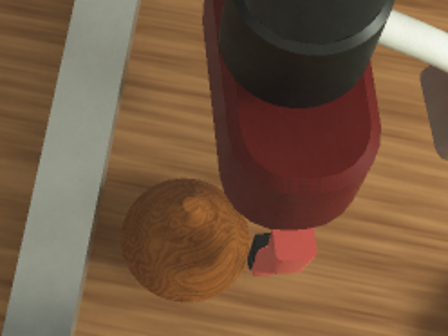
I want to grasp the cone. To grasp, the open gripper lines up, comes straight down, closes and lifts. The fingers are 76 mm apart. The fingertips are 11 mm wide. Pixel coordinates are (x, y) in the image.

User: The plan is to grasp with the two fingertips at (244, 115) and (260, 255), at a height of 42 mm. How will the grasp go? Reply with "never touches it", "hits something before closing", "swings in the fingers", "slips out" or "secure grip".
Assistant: never touches it
